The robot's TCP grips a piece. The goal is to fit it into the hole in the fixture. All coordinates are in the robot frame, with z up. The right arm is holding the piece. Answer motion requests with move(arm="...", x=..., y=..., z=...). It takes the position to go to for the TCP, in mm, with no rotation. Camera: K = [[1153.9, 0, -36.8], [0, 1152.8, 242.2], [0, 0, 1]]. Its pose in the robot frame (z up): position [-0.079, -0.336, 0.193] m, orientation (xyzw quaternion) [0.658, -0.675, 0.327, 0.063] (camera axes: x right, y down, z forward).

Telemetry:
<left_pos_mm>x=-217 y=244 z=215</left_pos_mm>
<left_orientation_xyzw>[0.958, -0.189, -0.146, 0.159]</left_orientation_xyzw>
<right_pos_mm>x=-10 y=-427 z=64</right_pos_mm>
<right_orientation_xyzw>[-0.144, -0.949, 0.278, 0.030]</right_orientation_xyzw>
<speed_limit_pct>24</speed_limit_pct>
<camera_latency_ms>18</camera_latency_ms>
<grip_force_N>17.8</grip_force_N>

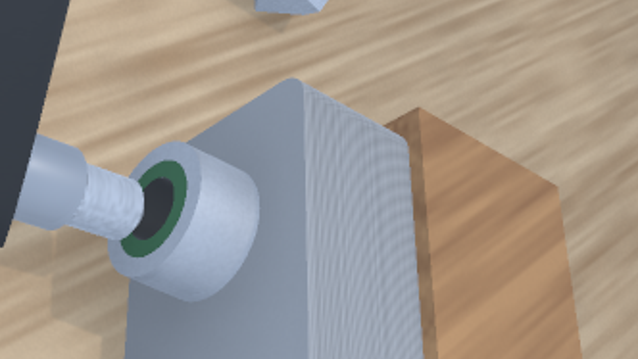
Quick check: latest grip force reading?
17.8 N
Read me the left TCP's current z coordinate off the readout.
215
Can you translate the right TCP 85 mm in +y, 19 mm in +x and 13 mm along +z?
move(arm="right", x=9, y=-342, z=77)
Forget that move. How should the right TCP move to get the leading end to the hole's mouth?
move(arm="right", x=-11, y=-428, z=68)
